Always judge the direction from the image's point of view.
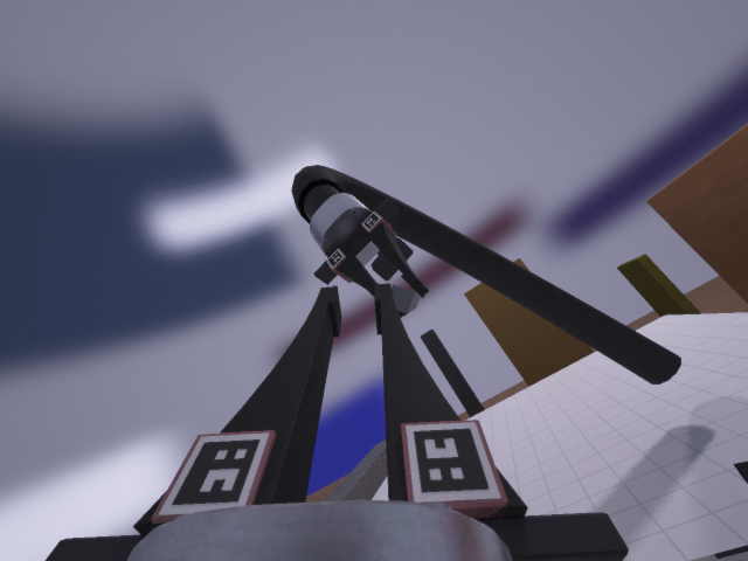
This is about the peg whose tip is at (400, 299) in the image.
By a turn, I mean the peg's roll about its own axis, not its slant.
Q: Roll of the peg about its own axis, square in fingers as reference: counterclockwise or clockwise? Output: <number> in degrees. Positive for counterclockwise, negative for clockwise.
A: 26
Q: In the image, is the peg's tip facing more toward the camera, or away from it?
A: toward
